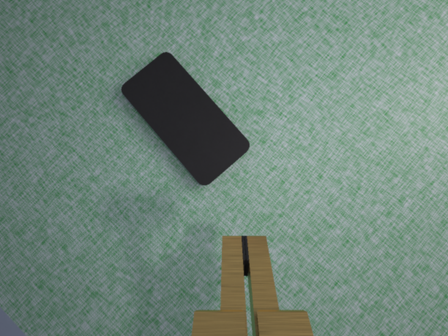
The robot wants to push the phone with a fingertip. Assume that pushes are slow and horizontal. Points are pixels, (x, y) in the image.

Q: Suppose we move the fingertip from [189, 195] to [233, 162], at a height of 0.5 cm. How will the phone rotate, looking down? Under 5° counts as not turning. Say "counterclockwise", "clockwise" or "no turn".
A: counterclockwise
